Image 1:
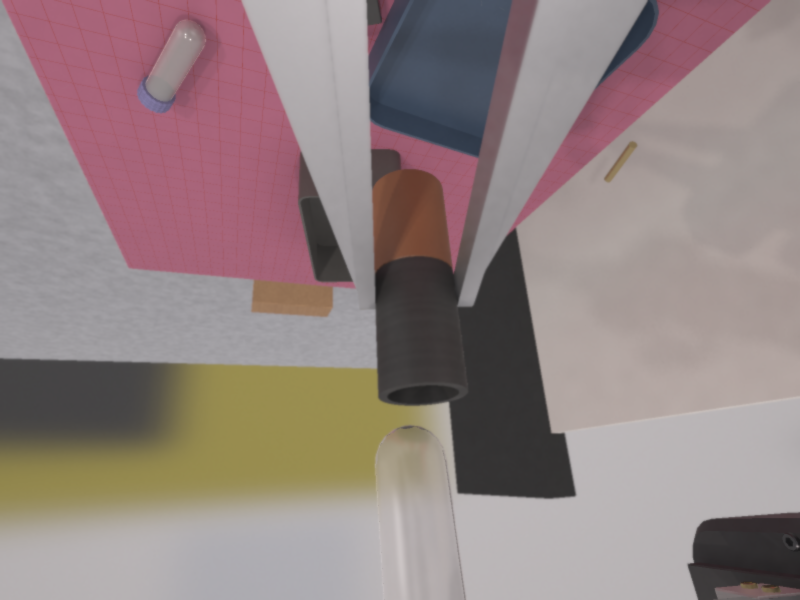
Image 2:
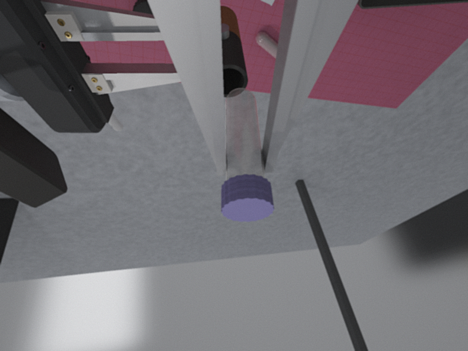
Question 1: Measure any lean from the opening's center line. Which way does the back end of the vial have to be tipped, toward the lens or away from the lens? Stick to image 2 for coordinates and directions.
Away from the lens

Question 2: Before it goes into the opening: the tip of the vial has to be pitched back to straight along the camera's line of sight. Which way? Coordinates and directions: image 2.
Toward the lens

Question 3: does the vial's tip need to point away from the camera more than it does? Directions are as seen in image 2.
no

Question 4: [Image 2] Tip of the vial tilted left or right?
Right

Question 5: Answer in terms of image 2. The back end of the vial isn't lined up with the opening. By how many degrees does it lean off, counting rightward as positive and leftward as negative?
-3°

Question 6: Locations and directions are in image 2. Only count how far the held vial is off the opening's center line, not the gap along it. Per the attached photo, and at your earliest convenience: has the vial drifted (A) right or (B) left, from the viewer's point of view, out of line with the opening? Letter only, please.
A

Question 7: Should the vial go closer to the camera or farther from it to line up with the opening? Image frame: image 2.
Closer

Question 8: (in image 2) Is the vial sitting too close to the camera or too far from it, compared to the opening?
Too far

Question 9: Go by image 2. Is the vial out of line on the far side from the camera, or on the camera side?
On the far side from the camera, 5 mm.
